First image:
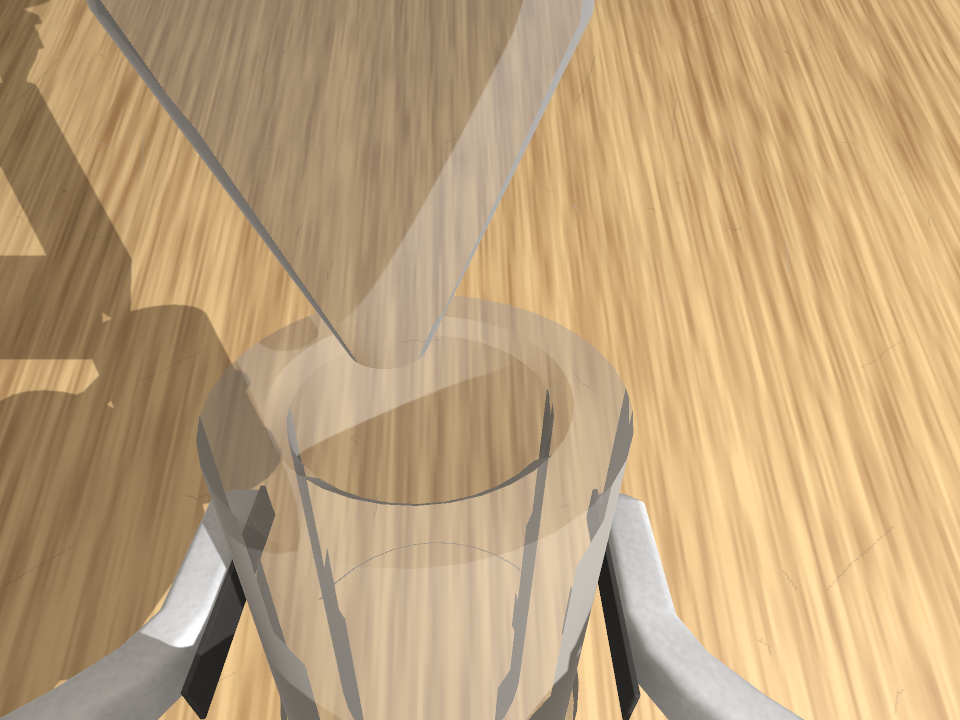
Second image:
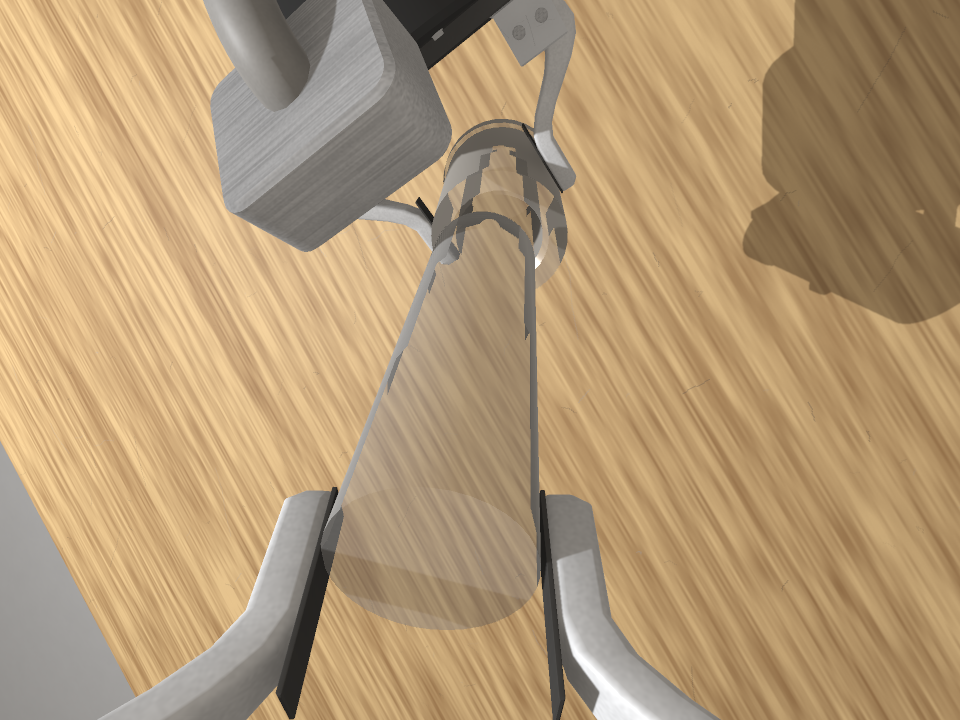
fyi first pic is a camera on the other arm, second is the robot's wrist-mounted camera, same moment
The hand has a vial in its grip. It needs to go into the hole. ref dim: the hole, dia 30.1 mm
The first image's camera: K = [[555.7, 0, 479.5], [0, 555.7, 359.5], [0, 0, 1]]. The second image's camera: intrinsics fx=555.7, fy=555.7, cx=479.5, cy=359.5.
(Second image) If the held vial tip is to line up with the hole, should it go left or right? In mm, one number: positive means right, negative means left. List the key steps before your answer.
Tip at [489, 229], hole at [499, 239]
Gap along the axis ≈ 11.2 mm
Pushed straight in, it lands at [490, 216]
Its miss has a component of 10.1 px left
Scale that way ≈ 2.95 px/mm
Offset = 10.1 / 2.95 = 3.4 mm
Answer: +3.4
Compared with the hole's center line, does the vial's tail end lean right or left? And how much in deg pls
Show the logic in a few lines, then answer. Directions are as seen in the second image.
Tip at [489, 229]
50 mm back along its center line: [476, 300]
If it were straight, that would be at [483, 309]
The difference has a component of 6.9 px left
At about 4.08 px/mm, that's 6.9 / 4.08 = 1.7 mm
Its tail end leans asin(1.7 / 50) = 2° that way, so its tip points right
Answer: Left, 2°
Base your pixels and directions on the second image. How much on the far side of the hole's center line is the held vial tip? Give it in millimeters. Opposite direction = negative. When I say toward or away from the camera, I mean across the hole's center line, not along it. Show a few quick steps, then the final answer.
The second image: tip at [489, 229], hole at [499, 239]
The first image: tip at [388, 344], hole at [422, 389]
Let g be the gap along the axis, d the offset away from the second image's camera, and s the offset to the right in the second image
s ≈ -3.4 mm
In the second image it looks -2.9 mm out along the axis: 0.4 g + 0.92 d + 0.02 s = -2.9
In the first image it looks 4.1 mm out along the axis: 0.8 g + 0.44 d + 0.41 s = 4.1
Solving: g = 11.3 mm, d = -8.0 mm
Answer: -8.0
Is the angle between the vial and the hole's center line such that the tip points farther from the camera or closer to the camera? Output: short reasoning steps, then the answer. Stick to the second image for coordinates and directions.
If it were straight, the vial would be seen about 22° from end-on
It's seen about 20° from end-on
Its tail end leans 22 - 20 = 2° closer to the camera, so its tip points farther from the camera
Answer: Farther
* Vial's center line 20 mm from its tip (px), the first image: [366, 103]
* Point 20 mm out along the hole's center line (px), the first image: [416, 217]
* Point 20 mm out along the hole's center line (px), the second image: [498, 265]
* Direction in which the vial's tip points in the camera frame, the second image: [0.07, -0.54, 0.84]
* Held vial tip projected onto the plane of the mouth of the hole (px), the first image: [395, 439]
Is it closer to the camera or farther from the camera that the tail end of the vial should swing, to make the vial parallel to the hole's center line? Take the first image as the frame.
Farther
